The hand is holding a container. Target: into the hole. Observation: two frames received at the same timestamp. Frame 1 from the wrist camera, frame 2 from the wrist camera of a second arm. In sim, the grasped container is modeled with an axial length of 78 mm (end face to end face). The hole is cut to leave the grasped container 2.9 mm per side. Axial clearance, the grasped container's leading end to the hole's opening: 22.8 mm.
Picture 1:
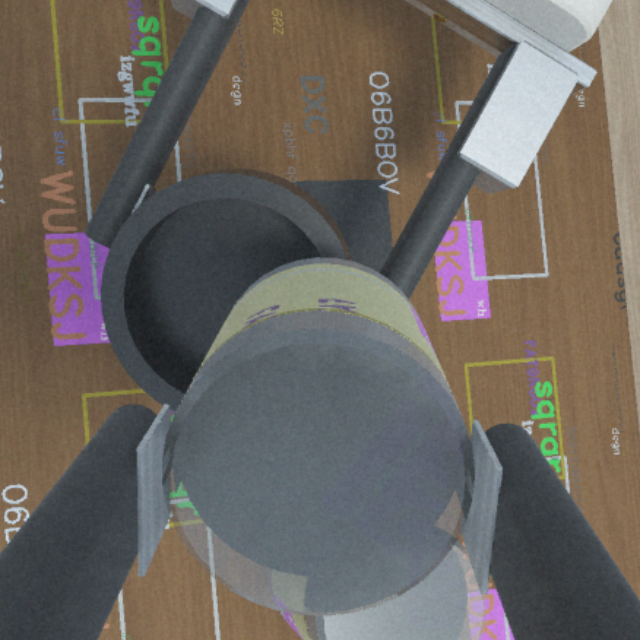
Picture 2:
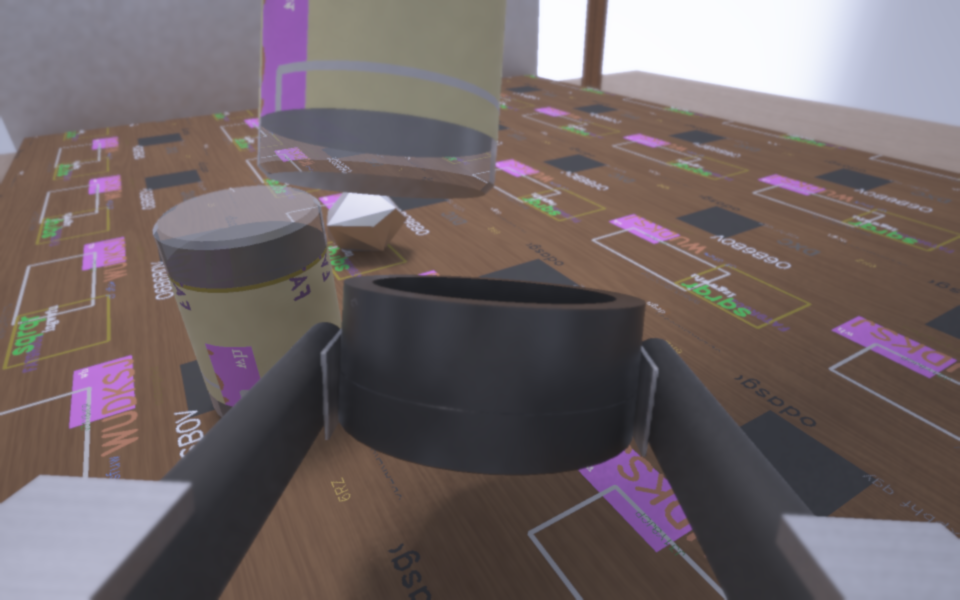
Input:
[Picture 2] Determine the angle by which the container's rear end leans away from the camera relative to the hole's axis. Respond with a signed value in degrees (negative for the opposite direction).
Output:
1

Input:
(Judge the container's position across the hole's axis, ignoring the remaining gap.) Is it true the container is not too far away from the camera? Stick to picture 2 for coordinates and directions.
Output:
Yes

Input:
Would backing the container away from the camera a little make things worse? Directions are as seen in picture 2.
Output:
No

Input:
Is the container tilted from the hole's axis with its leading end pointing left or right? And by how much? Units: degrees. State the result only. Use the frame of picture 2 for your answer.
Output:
0 deg
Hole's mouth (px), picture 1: (228, 305)
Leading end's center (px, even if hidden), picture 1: (323, 359)
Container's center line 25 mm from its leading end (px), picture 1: (322, 389)
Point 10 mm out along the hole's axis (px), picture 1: (223, 312)
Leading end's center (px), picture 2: (380, 187)
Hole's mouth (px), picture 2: (494, 288)
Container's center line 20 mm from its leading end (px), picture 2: (384, 101)
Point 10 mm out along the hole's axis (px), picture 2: (496, 248)
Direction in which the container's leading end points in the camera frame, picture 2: [-0.06, 0.99, 0.09]
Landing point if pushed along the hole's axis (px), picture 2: (375, 281)
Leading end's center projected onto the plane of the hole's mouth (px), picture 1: (324, 339)
